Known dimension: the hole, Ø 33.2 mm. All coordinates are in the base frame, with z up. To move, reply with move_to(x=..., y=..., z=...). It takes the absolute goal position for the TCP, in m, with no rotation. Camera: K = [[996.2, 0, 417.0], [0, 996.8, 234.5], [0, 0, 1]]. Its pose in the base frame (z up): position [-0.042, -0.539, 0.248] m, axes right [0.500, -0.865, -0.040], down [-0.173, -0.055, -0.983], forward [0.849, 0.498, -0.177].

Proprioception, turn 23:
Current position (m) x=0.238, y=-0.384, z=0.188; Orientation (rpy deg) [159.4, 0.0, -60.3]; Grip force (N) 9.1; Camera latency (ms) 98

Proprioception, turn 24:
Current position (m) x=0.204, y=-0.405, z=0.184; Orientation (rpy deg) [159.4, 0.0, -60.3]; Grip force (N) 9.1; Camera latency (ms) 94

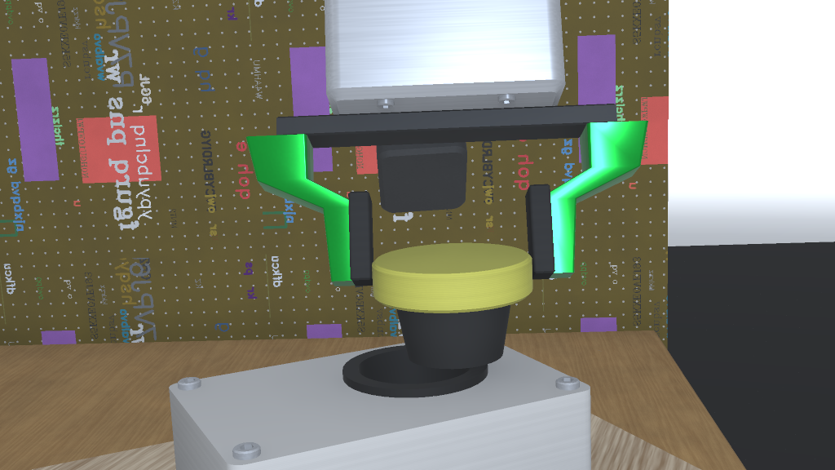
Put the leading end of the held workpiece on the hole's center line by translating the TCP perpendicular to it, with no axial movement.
move_to(x=0.195, y=-0.396, z=0.184)
